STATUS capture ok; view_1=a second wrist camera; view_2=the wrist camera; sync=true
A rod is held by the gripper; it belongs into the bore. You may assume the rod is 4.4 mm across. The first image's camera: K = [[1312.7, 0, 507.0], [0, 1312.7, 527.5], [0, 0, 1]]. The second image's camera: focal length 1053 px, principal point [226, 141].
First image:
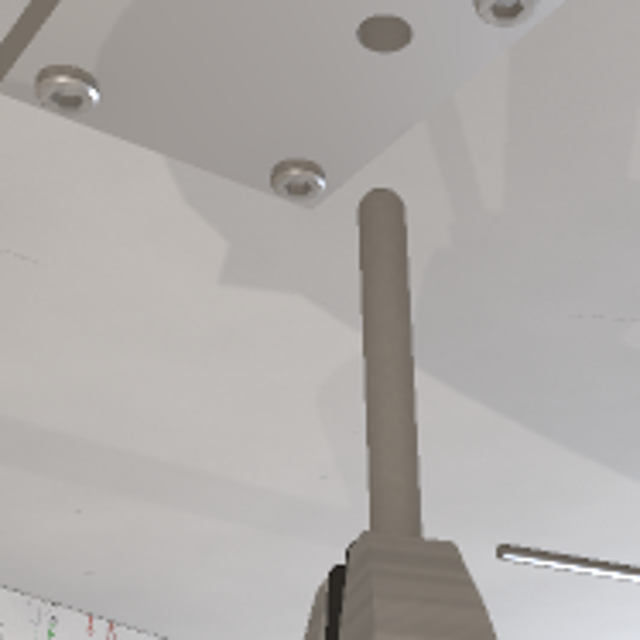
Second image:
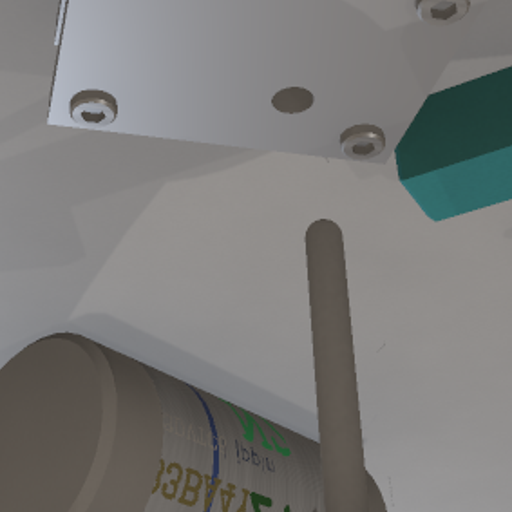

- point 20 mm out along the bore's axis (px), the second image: [304, 230]
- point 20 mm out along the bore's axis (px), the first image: [392, 206]
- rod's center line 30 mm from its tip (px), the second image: [343, 473]
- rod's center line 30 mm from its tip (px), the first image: [394, 493]
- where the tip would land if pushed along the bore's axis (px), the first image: [373, 15]
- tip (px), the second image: [322, 222]
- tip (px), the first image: [380, 191]
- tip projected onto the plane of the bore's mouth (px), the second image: [309, 90]
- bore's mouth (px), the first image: [384, 34]

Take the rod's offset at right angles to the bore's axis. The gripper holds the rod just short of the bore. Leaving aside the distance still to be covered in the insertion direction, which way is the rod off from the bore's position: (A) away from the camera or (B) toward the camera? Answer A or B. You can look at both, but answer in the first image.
B

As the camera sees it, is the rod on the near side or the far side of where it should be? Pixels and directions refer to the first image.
the near side

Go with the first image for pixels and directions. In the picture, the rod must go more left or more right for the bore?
More right

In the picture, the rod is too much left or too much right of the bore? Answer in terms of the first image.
Too much left

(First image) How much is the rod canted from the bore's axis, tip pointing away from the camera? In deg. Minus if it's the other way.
-0.8

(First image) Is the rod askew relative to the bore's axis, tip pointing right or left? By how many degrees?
left, 0.1 degrees
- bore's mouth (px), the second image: [292, 100]

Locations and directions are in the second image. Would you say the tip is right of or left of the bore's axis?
right

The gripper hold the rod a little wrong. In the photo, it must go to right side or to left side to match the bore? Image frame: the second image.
Left side

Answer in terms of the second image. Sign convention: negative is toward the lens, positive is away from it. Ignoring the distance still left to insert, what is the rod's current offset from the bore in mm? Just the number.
-1.8

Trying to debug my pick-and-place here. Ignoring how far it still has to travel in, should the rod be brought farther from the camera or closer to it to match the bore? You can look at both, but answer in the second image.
Farther

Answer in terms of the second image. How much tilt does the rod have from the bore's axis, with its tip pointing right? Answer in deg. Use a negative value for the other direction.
0.7
